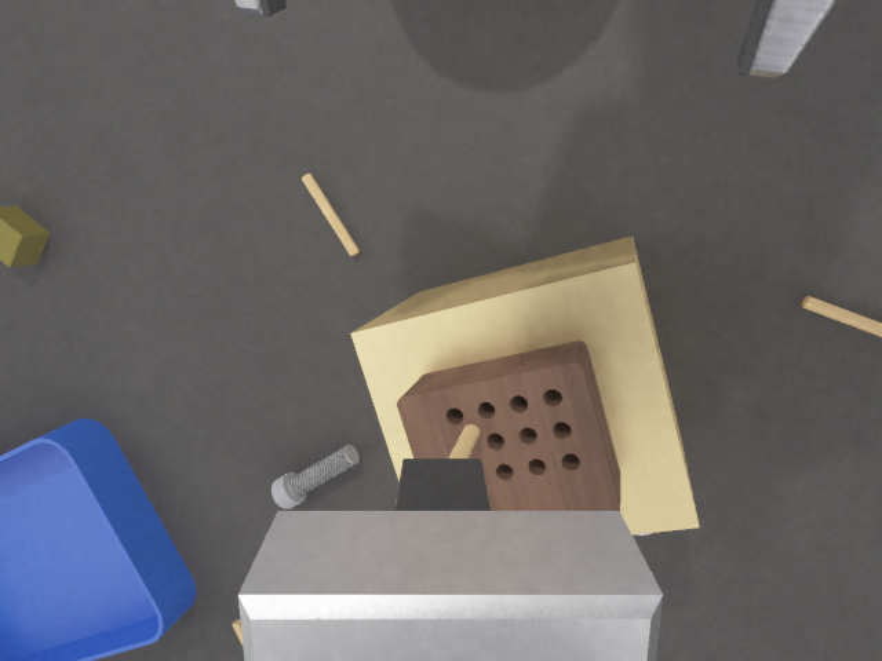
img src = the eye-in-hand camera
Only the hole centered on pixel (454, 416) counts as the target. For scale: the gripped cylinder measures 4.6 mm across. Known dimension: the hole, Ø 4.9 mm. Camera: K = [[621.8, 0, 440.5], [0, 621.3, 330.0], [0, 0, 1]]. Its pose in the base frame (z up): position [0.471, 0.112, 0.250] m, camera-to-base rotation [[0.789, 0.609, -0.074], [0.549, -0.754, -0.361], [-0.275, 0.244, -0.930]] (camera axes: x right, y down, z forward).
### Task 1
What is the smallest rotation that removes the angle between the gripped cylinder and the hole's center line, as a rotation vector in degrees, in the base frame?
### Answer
[-4, -2, 0]

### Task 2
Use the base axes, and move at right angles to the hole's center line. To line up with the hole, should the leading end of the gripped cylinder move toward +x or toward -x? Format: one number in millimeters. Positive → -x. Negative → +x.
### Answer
6.2

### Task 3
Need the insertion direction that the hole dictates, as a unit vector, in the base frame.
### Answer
[0.00, 0.00, -1.00]

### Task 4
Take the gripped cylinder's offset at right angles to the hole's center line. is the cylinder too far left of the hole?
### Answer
no

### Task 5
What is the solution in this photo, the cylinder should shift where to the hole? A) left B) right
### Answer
A

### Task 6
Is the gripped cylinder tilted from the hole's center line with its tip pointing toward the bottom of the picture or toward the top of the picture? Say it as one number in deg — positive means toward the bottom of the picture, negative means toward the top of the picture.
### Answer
-5.0

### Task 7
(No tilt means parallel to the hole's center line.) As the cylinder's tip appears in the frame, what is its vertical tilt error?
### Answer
Tip tilted up

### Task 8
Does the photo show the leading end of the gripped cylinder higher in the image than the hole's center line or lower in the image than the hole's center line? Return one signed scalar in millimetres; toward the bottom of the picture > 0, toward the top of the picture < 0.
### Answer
3.5

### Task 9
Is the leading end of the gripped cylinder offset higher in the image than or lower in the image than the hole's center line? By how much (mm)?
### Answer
3.5 mm lower

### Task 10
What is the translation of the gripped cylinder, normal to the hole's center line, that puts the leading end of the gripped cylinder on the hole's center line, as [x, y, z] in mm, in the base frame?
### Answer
[-6.2, 0.0, 0.0]
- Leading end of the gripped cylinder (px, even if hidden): (472, 431)
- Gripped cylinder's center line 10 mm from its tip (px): (463, 449)
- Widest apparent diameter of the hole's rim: 17 px
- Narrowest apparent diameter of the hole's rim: 16 px
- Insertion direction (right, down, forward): [0.28, -0.24, 0.93]
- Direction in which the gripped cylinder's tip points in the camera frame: [0.28, -0.33, 0.90]

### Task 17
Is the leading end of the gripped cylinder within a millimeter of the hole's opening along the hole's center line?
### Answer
Yes
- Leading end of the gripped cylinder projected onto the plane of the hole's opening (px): (472, 430)
